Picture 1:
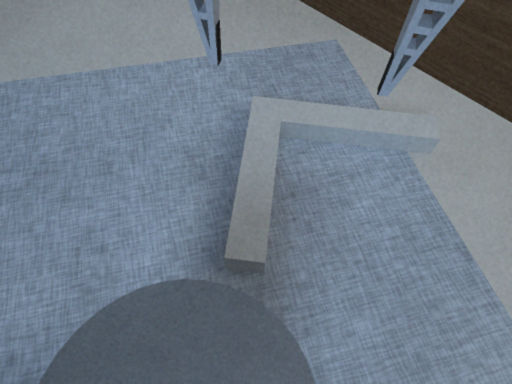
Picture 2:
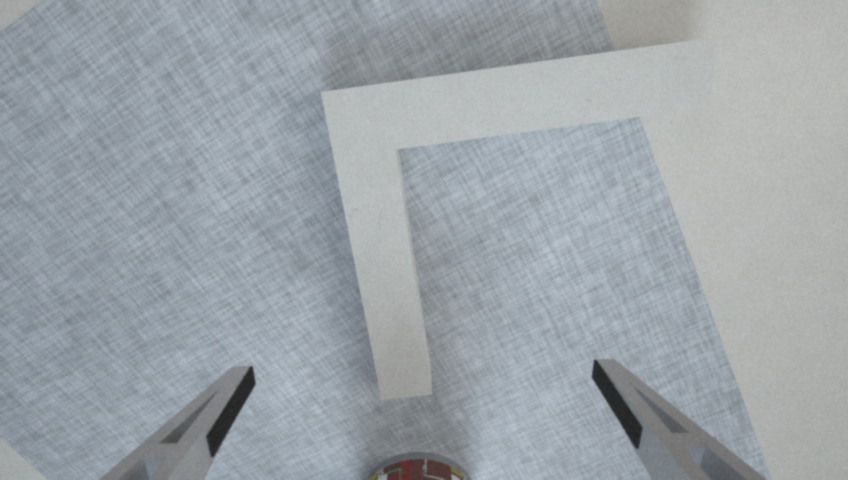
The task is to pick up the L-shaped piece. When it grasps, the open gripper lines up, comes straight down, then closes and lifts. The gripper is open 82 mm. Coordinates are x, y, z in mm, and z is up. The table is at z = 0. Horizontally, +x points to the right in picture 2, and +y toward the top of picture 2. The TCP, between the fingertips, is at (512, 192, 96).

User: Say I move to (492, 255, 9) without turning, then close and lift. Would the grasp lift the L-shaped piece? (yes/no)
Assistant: no

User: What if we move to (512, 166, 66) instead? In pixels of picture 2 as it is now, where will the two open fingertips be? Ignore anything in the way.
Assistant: (298, 385) and (546, 380)

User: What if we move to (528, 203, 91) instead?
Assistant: (318, 324) and (653, 318)

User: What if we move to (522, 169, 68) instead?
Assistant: (327, 381) and (579, 377)

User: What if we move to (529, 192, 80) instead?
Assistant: (337, 338) and (629, 332)

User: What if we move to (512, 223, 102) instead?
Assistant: (222, 269) and (625, 261)

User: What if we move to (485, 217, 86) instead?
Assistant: (144, 266) and (478, 260)

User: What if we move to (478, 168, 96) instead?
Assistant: (132, 452) and (448, 446)
